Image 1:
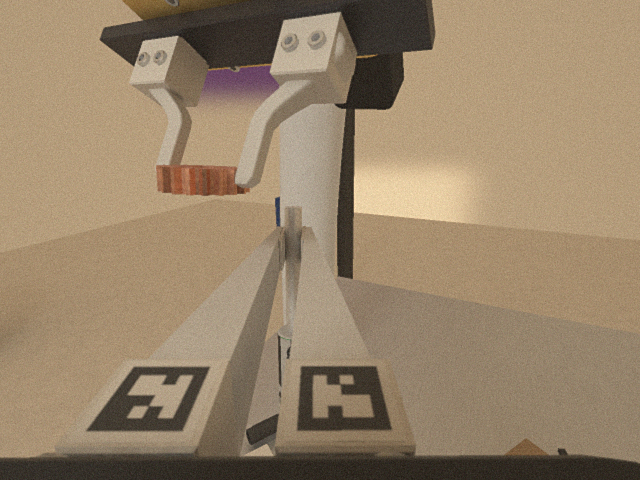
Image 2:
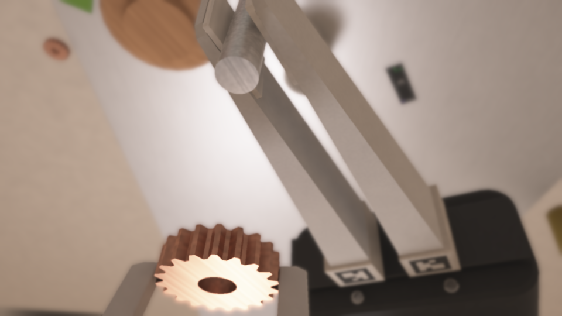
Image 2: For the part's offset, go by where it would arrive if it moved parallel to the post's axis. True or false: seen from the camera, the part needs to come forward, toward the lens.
True
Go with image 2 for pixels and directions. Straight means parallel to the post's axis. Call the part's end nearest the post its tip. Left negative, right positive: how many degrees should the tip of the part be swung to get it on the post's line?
3°
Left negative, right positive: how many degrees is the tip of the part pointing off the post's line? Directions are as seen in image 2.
-3°
